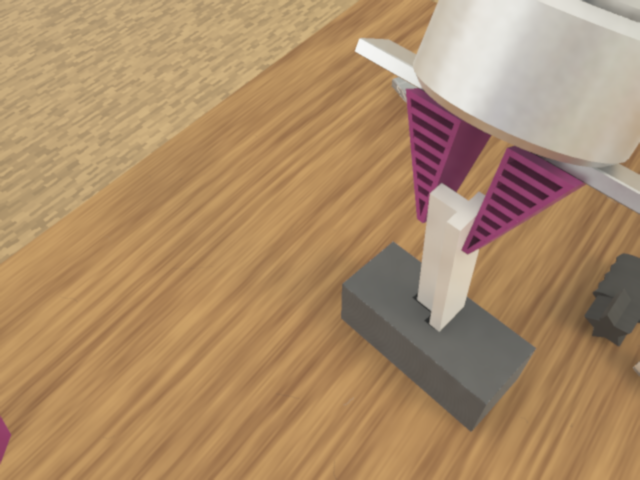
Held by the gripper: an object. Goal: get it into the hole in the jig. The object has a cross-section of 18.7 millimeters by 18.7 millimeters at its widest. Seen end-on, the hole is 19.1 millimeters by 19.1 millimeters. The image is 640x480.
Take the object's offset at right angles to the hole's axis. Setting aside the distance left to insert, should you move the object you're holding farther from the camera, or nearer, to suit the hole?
Farther

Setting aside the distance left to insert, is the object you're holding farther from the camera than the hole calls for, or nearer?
Nearer

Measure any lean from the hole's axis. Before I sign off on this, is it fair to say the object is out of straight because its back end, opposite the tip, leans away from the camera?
No

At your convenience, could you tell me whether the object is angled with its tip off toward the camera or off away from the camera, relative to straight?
Away

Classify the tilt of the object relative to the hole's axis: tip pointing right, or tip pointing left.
right

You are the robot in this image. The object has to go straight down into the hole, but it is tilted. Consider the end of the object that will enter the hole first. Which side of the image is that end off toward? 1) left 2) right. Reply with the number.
2

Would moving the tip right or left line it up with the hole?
left

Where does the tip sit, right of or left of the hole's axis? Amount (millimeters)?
right, 2.6 mm
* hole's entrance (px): [431, 305]
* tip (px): [436, 307]
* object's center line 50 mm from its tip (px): [446, 252]
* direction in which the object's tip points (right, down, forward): [0.08, 0.56, 0.83]
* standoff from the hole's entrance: 2.8 mm
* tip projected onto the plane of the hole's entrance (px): [435, 310]
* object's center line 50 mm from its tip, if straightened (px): [453, 245]
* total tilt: 5.5 degrees
